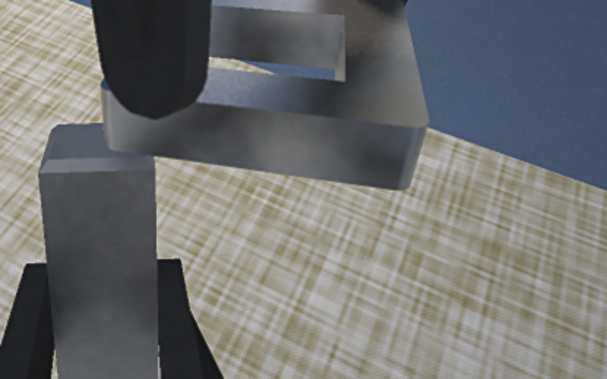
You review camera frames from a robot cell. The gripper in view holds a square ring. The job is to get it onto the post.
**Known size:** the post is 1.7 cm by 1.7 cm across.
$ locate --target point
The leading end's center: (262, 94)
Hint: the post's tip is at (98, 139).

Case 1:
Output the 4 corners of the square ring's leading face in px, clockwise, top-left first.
(167, 30), (390, 50), (411, 194), (100, 150)

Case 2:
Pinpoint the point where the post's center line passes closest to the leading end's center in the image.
(96, 104)

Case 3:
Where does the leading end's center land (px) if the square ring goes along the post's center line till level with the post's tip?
(260, 128)

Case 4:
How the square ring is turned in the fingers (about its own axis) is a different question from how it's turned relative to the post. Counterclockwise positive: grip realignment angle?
-30°

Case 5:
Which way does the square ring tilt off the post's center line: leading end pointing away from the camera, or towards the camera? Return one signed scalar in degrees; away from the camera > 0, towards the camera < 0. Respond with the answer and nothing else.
12

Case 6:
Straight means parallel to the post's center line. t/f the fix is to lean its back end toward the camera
false

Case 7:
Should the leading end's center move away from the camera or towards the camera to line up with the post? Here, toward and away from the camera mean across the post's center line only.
Towards

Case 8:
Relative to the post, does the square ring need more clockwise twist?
No.

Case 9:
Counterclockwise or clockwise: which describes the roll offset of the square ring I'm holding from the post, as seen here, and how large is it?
Clockwise, 17°.

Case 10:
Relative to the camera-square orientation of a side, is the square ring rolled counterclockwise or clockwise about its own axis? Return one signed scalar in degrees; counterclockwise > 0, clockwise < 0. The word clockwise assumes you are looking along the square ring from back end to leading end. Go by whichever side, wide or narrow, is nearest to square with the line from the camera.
-3
